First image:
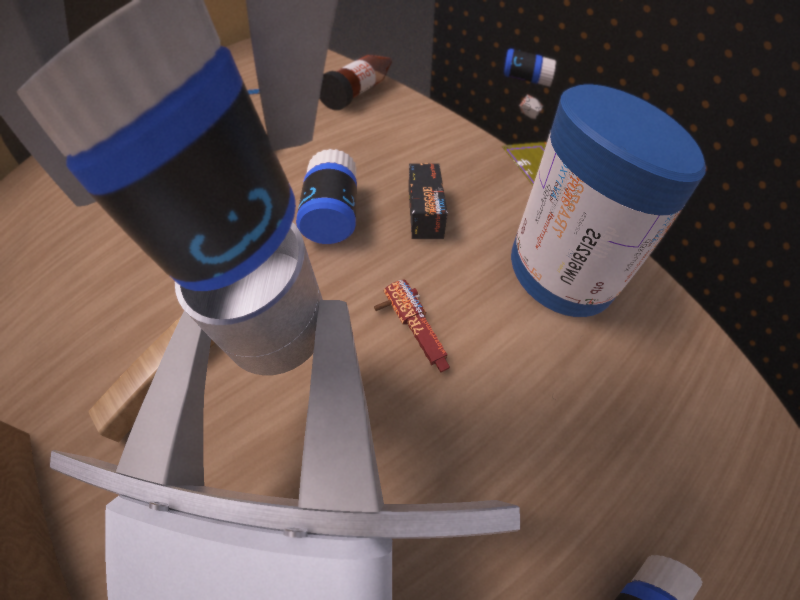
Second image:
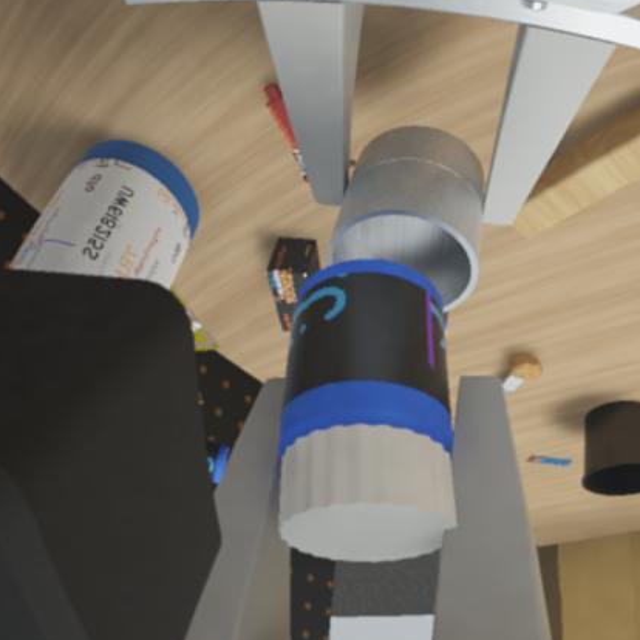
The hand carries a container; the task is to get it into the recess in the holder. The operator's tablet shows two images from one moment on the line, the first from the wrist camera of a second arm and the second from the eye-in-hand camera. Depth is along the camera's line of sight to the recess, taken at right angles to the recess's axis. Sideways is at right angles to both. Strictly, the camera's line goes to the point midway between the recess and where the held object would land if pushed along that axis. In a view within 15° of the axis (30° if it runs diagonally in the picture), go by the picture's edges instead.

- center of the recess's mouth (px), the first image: (236, 261)
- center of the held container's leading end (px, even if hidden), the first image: (231, 232)
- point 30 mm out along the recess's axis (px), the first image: (184, 161)
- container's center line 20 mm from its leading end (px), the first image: (180, 158)
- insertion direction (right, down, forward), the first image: [0.00, 0.52, 0.86]
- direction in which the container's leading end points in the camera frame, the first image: [0.12, 0.48, 0.87]
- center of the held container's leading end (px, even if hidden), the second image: (369, 305)
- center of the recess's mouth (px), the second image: (401, 268)
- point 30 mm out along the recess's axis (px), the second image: (382, 387)
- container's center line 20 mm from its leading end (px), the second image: (366, 391)
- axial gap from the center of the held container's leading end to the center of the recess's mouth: 14 mm
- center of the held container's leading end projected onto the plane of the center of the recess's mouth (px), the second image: (379, 256)
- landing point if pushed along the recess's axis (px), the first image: (251, 271)
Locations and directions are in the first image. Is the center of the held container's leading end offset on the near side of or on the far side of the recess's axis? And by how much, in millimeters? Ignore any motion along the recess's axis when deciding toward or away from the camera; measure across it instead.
near side, 5 mm
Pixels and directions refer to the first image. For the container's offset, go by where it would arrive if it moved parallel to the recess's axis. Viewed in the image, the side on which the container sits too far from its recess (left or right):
Right
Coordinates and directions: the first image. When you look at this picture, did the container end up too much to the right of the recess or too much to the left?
right
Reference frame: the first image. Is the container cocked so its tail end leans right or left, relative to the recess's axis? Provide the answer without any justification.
left
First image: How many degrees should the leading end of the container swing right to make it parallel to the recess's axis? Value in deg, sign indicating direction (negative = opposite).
-6.8
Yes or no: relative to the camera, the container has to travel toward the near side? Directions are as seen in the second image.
No
